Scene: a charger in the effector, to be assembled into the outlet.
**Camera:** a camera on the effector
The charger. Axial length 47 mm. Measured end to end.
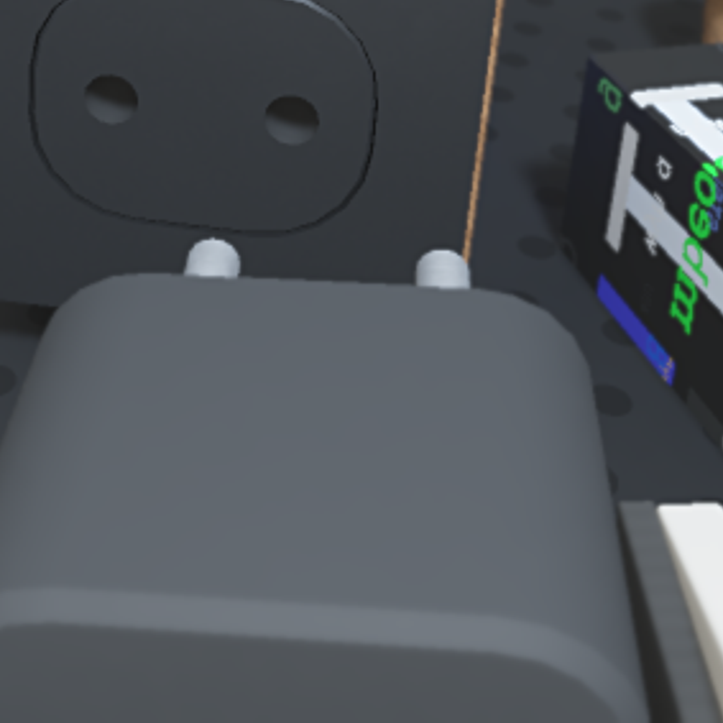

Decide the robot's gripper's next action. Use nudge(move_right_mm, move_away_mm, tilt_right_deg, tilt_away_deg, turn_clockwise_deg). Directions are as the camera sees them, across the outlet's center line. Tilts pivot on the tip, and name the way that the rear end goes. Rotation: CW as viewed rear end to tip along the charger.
nudge(-14.4, 5.4, 0, 1, 5)
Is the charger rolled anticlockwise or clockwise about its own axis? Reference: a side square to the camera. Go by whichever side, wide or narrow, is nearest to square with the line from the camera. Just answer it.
Anticlockwise
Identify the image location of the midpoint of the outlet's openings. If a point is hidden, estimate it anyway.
[200, 109]
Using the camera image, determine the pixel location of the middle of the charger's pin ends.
[327, 263]
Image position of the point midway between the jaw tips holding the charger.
[286, 591]
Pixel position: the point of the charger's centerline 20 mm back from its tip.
[310, 433]
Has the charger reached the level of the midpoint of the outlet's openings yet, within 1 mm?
No
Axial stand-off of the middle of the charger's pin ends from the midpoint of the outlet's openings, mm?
29.0 mm
